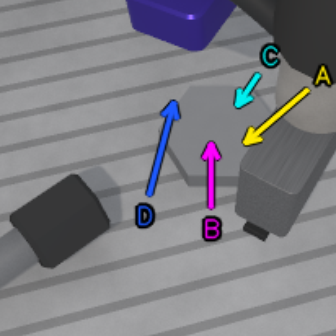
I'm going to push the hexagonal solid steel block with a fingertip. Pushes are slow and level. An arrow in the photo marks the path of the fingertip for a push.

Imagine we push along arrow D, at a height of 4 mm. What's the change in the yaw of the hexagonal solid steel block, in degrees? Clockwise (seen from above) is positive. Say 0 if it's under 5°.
32
